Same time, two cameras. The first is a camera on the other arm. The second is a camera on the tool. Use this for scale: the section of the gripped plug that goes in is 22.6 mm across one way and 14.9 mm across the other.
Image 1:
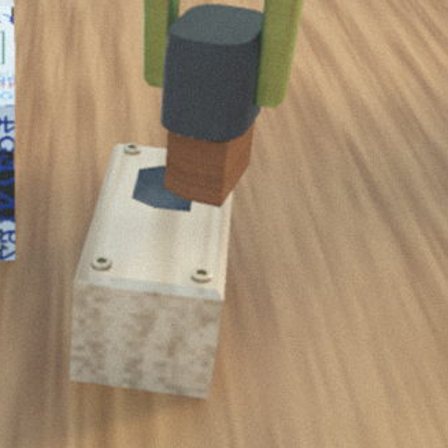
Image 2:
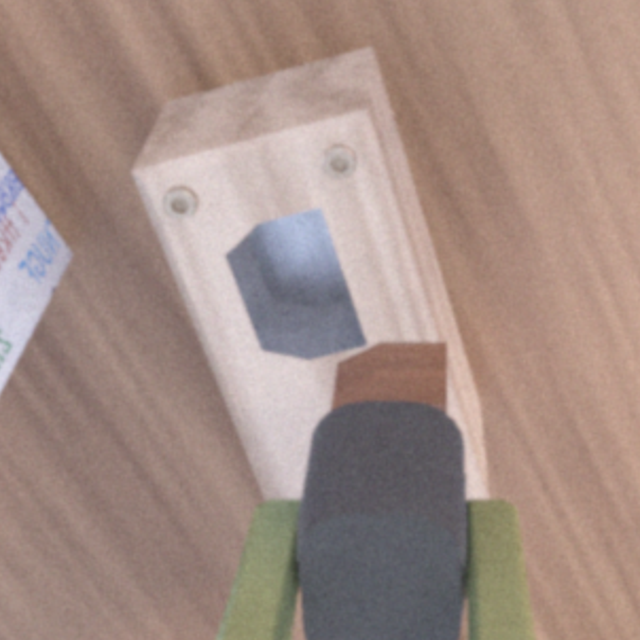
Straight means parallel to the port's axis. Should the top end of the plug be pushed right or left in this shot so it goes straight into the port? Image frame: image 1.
Right.
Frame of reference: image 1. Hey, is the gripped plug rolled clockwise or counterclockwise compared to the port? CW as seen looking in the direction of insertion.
Clockwise
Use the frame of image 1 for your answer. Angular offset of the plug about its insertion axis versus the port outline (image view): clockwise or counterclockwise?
clockwise
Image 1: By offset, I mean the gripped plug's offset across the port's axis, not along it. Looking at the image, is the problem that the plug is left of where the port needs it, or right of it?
It's right of it.
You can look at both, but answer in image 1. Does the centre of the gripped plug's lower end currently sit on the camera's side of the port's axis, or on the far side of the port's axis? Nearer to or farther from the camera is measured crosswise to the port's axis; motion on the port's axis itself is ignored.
Camera's side
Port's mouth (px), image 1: (164, 186)
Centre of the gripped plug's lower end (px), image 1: (205, 179)
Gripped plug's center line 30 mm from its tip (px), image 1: (216, 57)
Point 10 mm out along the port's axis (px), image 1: (167, 151)
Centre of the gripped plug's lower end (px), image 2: (393, 411)
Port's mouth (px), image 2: (294, 291)
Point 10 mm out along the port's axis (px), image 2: (288, 325)
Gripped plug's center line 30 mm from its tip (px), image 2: (383, 552)
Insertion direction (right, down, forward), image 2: [-0.03, -0.44, 0.90]
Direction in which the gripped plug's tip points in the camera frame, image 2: [0.00, -0.45, 0.89]
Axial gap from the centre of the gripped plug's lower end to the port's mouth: 11.8 mm
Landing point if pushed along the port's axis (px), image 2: (393, 367)
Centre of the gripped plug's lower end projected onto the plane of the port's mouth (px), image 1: (199, 222)
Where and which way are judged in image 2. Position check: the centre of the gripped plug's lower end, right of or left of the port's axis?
Right
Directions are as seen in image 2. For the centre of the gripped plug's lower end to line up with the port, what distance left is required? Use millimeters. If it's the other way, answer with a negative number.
15.2
